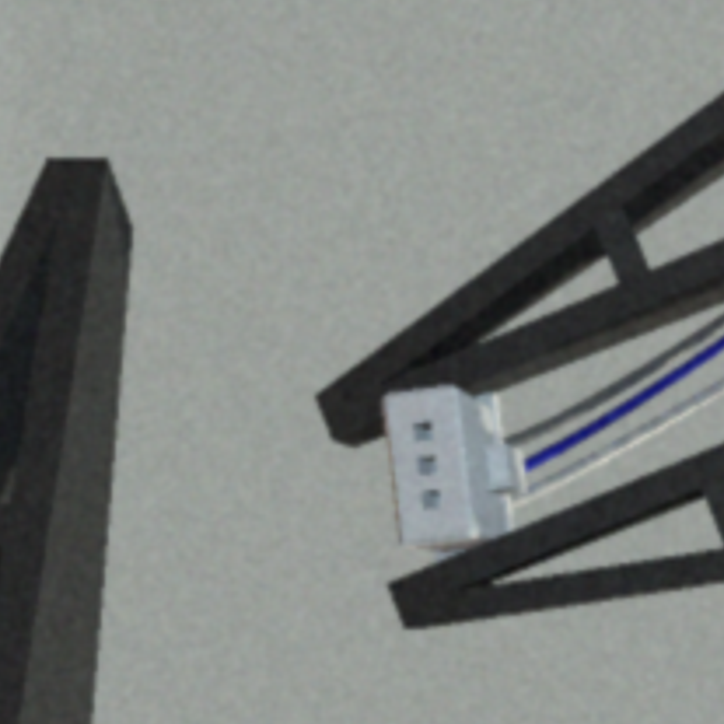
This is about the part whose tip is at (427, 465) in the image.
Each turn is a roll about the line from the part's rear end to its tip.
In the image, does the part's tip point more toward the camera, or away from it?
toward

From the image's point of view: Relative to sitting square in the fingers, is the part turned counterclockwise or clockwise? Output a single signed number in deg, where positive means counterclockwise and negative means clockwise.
-14

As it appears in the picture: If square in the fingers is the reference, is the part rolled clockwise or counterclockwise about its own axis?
clockwise
